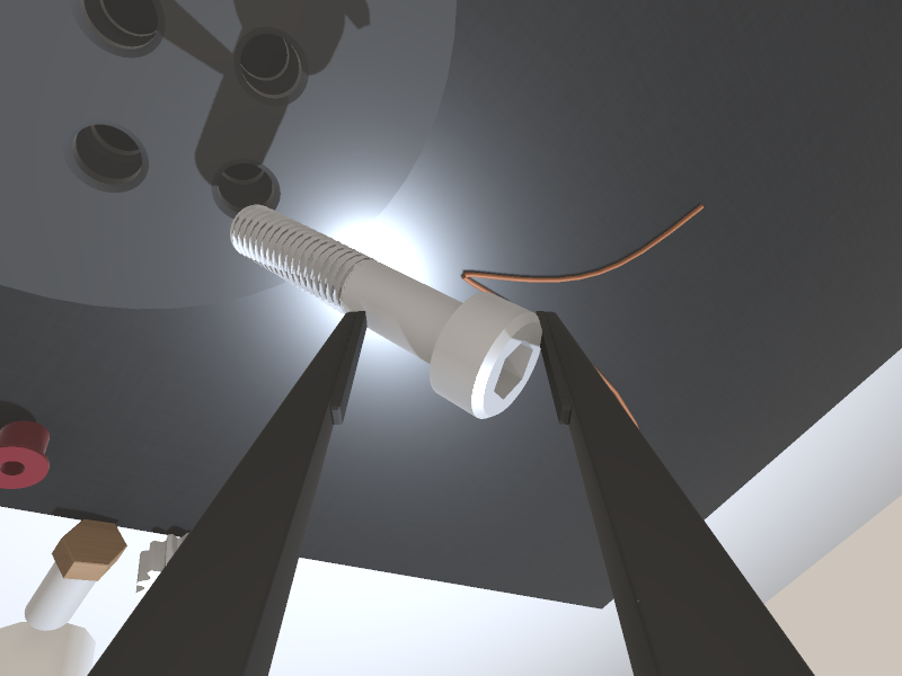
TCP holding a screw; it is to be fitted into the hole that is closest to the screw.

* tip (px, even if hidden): (253, 230)
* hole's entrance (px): (246, 191)
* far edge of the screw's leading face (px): (257, 252)
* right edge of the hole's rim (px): (274, 189)
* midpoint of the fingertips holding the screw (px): (450, 317)
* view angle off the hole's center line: 19°
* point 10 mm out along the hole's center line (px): (248, 202)
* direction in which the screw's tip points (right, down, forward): [-0.78, -0.42, 0.47]
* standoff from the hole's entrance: 20 mm
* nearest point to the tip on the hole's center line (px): (250, 215)
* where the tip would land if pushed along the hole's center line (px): (249, 205)
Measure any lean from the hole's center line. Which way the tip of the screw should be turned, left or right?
It should be turned to the right.
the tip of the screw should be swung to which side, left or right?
right
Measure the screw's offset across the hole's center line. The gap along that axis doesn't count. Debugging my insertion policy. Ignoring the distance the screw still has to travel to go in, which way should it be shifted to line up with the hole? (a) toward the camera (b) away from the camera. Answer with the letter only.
a
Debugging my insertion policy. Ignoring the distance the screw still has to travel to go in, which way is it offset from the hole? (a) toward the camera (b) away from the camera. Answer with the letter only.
b
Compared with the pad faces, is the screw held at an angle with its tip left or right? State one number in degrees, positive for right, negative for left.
-51
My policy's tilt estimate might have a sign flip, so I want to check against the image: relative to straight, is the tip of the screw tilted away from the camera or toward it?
The tip is tilted toward the camera.
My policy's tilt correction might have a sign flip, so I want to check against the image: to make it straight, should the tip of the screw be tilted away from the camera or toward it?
The tip should be tilted away from the camera.
